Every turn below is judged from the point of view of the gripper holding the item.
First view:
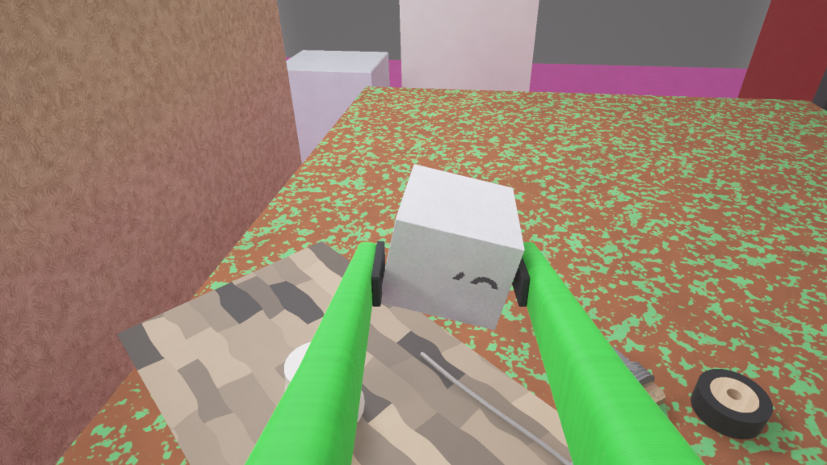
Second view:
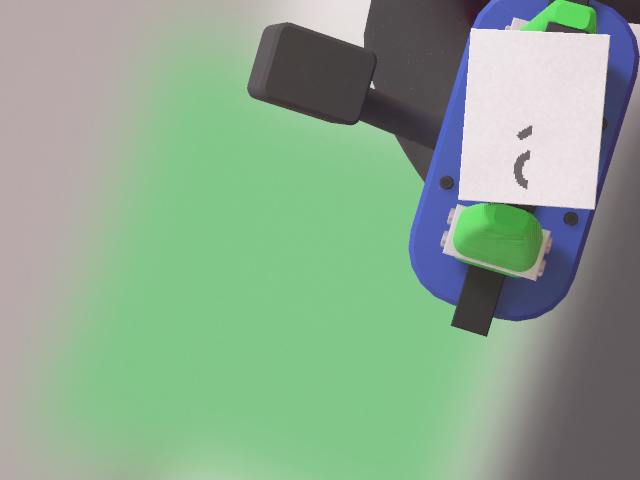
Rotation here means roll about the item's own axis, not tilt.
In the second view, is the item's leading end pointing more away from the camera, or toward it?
toward
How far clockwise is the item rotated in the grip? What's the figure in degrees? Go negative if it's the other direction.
12
